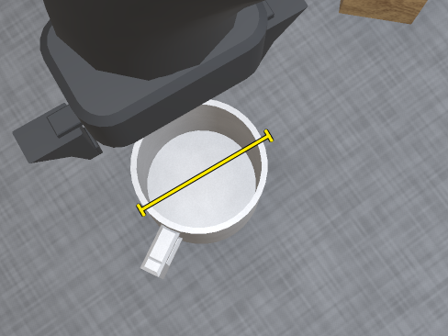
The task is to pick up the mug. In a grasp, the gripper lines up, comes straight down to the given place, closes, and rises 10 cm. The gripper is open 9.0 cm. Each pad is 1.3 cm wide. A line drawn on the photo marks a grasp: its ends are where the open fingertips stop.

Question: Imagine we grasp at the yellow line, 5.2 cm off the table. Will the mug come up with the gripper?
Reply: Yes
